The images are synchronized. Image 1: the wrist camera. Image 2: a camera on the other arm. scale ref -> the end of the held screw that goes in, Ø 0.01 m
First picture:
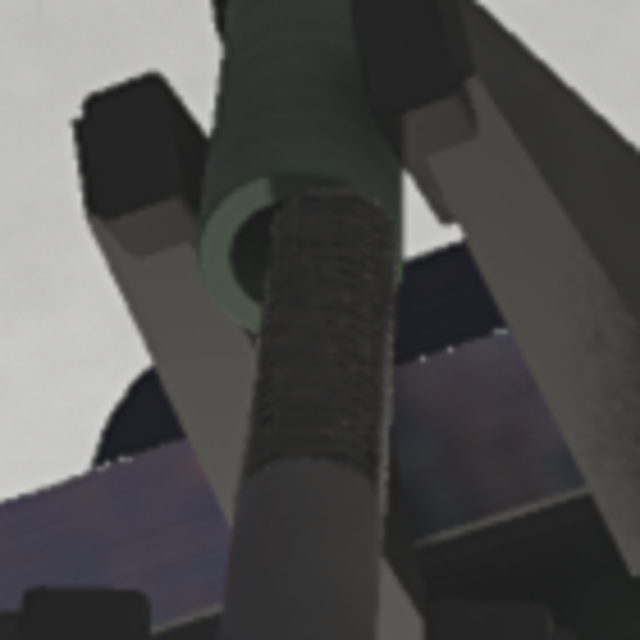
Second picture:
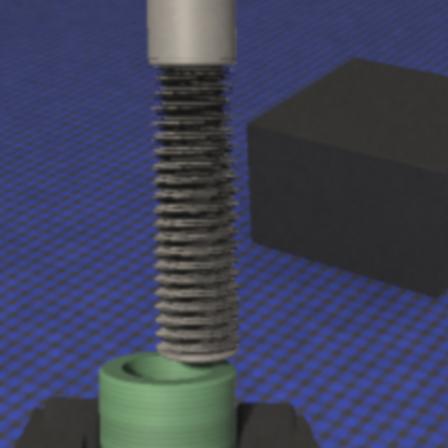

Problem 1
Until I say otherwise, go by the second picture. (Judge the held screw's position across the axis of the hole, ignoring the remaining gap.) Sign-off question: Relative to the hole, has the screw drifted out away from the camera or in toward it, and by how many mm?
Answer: Out away from the camera, 1.4 mm

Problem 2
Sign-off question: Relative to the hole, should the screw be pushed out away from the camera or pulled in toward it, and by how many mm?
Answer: In toward the camera, 1.4 mm

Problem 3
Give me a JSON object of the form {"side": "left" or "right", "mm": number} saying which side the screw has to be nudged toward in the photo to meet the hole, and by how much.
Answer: {"side": "left", "mm": 3.6}

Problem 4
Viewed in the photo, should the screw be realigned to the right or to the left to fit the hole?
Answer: Left
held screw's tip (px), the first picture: (334, 239)
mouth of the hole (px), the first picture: (299, 258)
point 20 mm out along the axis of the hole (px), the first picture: (288, 415)
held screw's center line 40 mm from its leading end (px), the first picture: (302, 585)
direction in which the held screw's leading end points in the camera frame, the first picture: [0.03, -0.63, 0.78]
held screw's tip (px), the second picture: (198, 352)
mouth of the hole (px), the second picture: (168, 367)
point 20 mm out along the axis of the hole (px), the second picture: (166, 194)
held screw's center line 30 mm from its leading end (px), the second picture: (193, 91)
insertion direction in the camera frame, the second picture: [-0.02, 0.97, 0.26]
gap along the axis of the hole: 1.3 mm
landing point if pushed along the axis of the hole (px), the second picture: (198, 363)
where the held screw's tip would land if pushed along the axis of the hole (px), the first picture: (335, 229)
